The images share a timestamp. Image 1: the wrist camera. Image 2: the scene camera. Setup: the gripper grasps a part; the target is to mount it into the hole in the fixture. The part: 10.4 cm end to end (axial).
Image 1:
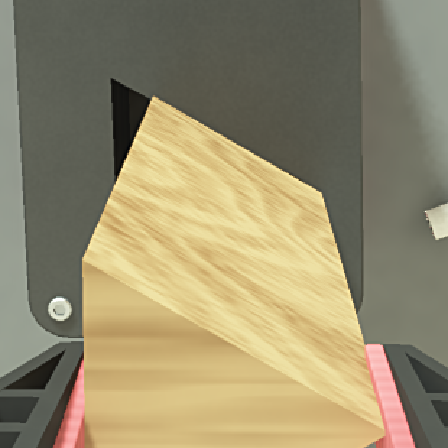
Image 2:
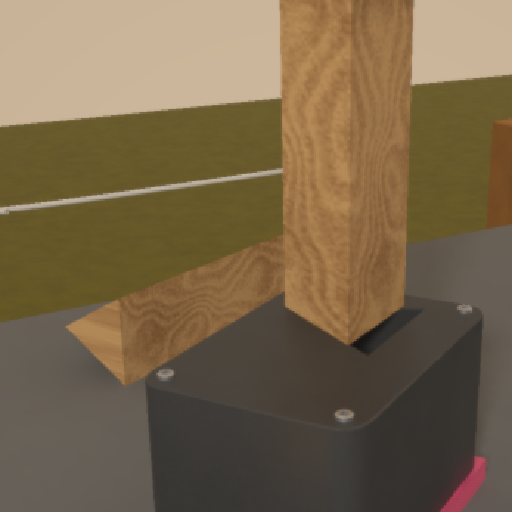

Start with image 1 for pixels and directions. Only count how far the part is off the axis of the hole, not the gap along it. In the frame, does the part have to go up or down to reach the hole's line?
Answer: It has to go up in the frame.
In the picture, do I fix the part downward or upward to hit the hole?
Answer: Fix it upward in the picture.
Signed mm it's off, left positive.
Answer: -5.3 mm
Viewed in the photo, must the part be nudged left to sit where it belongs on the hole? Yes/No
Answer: Yes
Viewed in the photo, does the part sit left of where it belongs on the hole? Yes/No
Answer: No
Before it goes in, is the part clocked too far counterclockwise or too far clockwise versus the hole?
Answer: clockwise
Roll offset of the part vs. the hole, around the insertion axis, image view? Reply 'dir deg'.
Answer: cw 2
